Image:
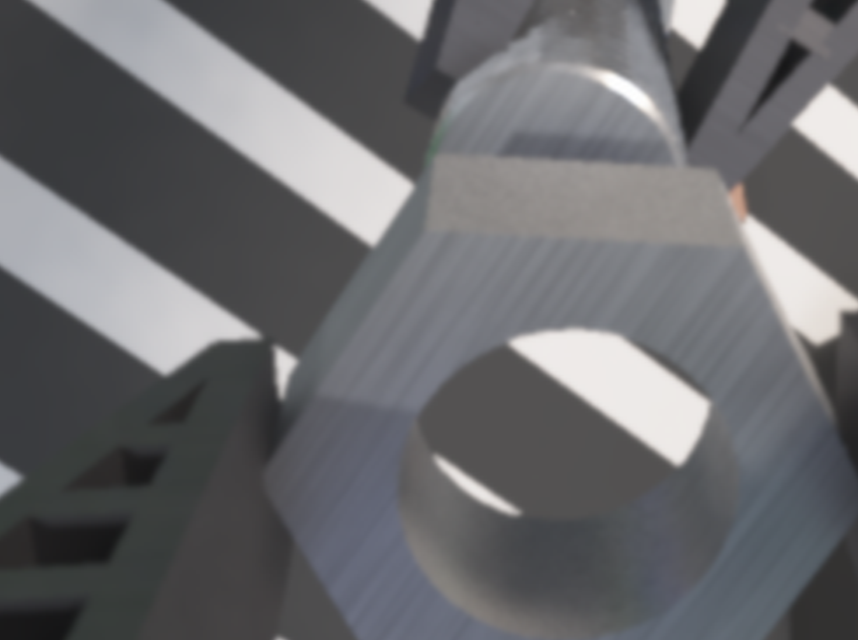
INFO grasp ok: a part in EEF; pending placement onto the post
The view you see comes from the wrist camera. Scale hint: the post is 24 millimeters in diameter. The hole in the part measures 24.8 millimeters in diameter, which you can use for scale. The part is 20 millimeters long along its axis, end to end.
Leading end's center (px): (562, 384)
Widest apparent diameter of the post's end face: 248 px
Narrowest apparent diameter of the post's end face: 235 px
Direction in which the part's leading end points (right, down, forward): [-0.10, -0.34, 0.93]
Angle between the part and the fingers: 0 degrees
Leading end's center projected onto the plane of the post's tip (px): (565, 321)
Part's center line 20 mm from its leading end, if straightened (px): (557, 488)

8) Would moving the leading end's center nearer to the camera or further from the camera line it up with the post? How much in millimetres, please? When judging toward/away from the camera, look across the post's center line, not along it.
Nearer, 12.0 mm

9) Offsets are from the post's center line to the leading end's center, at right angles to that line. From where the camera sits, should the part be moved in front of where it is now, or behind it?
in front

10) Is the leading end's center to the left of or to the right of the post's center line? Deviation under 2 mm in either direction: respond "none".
none

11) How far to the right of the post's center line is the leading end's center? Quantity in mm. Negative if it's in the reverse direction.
1.6

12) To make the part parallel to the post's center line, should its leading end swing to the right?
Yes
